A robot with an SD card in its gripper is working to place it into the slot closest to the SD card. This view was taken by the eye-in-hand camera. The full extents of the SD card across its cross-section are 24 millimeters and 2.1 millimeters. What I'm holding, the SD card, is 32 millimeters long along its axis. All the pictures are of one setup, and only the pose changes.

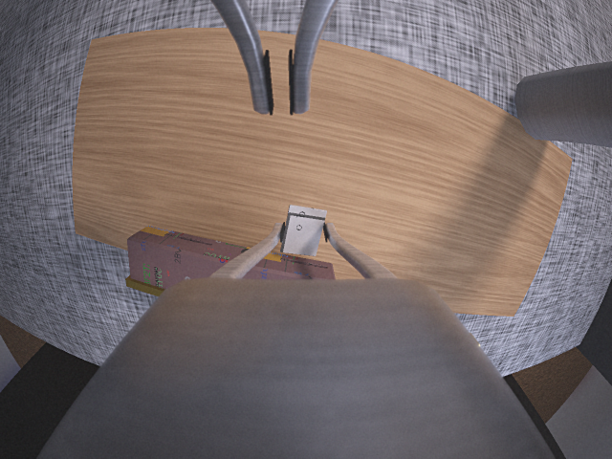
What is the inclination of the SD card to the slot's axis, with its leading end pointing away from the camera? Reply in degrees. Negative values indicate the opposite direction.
0
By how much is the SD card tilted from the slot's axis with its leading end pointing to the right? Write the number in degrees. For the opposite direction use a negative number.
-1
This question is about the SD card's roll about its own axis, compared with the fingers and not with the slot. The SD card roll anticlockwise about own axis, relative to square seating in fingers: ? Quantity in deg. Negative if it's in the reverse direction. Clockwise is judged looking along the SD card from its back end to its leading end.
11
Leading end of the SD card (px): (298, 253)
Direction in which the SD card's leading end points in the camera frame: [-0.21, 0.92, 0.32]

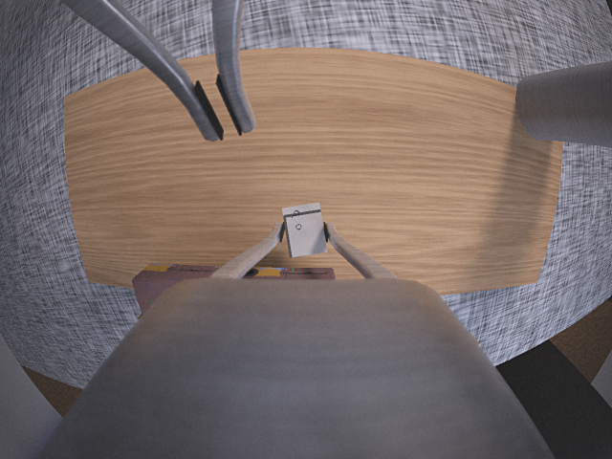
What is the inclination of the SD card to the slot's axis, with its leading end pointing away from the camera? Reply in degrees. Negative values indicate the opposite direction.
-17
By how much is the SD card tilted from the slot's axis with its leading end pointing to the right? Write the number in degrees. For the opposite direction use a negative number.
9
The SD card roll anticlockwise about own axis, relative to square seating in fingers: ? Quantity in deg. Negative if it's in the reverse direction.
-1
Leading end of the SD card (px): (308, 254)
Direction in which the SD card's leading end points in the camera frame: [0.16, 0.99, 0.01]

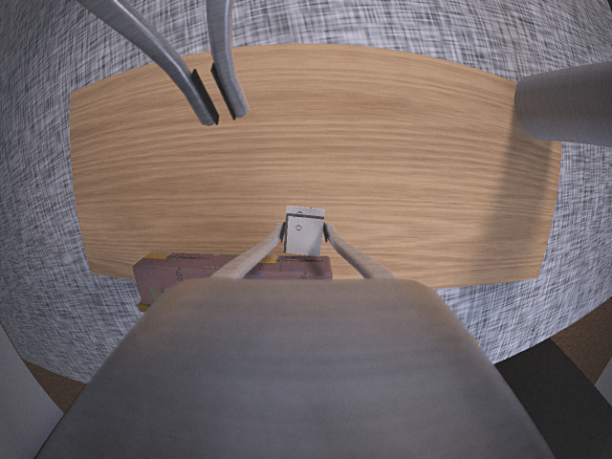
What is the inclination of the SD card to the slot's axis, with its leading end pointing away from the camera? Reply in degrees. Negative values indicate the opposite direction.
2
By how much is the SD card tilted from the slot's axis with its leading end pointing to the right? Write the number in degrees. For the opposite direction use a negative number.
-5
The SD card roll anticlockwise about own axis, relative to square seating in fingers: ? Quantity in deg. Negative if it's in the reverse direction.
-4
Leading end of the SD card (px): (301, 254)
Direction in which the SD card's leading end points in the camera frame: [-0.08, 0.94, 0.33]

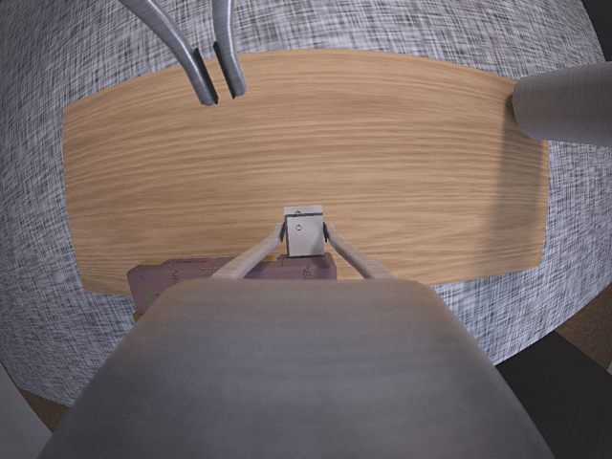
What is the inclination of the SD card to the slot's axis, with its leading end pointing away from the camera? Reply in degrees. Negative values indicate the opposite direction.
0
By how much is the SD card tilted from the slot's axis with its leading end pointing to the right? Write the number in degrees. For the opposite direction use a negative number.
0
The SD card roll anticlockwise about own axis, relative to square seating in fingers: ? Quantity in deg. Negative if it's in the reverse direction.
1
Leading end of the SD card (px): (305, 255)
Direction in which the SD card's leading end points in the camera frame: [0.05, 0.98, 0.21]

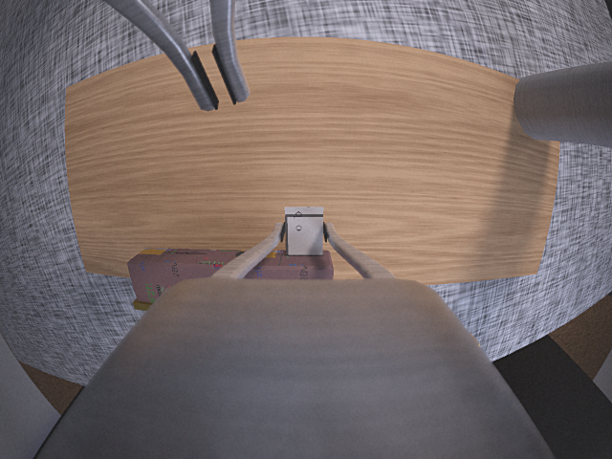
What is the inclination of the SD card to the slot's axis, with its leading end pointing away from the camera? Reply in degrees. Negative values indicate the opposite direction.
0
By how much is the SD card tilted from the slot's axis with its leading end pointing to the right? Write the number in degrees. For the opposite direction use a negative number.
0
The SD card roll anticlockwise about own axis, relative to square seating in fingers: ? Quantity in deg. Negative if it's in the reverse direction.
0
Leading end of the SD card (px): (304, 254)
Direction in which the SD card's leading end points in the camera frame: [0.00, 0.95, 0.30]

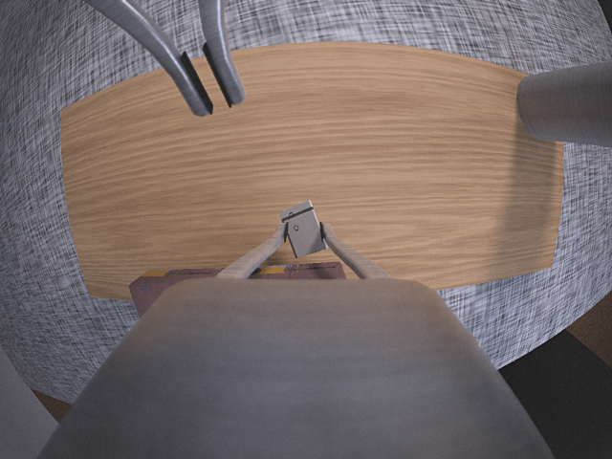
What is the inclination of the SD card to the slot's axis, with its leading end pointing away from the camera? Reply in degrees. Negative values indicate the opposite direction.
-13
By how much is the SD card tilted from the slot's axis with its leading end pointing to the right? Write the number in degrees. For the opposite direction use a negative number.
17
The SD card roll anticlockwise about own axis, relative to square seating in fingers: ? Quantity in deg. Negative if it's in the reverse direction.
-30
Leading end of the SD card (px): (311, 253)
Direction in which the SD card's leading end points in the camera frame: [0.35, 0.94, 0.01]

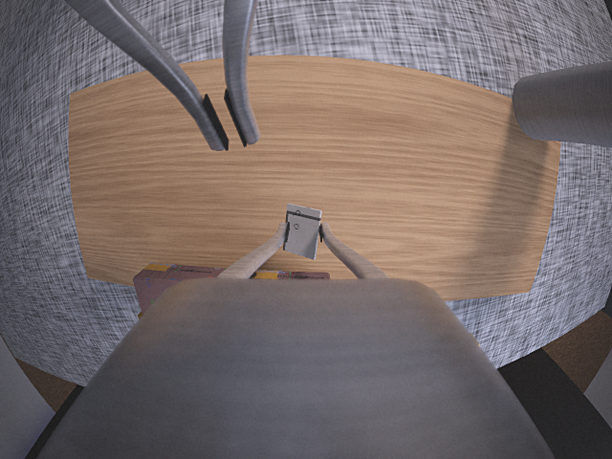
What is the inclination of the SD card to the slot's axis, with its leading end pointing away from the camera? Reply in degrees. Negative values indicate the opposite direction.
-1
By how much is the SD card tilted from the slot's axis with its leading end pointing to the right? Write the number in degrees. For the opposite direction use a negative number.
-5
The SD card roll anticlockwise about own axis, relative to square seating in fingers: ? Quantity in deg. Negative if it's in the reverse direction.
-30
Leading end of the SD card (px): (298, 254)
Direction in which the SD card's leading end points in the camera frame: [-0.11, 0.96, 0.27]

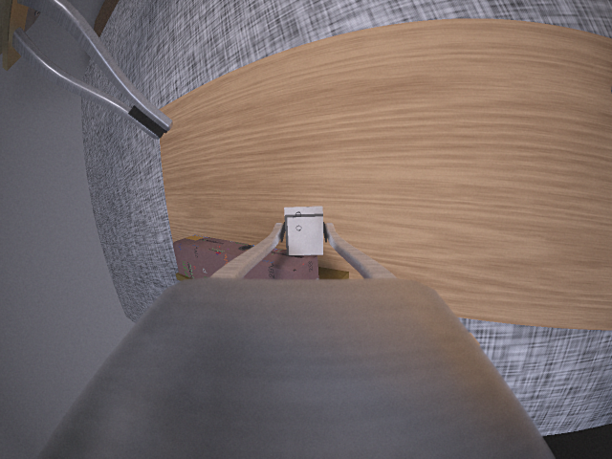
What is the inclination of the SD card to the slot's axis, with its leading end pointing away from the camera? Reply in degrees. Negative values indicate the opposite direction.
2
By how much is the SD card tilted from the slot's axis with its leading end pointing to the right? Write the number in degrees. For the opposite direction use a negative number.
-2
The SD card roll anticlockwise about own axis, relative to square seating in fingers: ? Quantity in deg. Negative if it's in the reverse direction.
0
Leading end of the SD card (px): (304, 254)
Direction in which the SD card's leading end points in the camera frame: [0.03, 0.96, 0.28]
